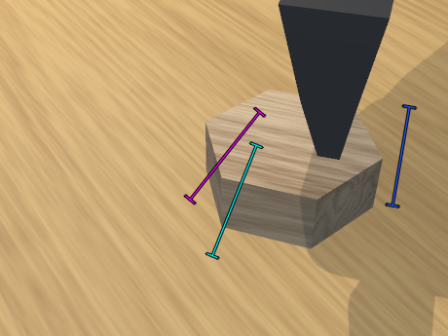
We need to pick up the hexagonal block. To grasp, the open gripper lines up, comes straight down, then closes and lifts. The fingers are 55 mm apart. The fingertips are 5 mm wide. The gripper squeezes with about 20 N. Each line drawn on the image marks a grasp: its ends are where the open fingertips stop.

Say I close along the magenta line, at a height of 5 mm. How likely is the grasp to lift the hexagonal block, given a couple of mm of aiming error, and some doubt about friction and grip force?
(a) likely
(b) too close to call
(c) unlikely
c
